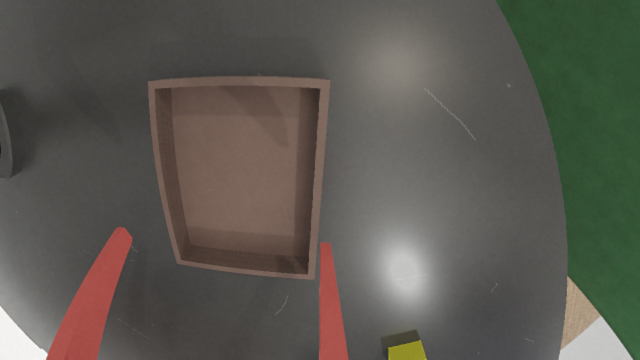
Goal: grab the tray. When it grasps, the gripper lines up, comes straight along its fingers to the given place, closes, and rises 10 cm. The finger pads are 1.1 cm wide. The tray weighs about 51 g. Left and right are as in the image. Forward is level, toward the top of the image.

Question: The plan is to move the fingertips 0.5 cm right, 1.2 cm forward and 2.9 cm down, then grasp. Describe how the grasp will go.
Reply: It's held firmly, and lifts cleanly.

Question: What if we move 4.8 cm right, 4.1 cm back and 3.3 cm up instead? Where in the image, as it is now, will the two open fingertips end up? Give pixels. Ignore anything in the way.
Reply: (205, 347) and (422, 351)

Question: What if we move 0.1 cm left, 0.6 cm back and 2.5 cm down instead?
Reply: (151, 218) and (317, 228)
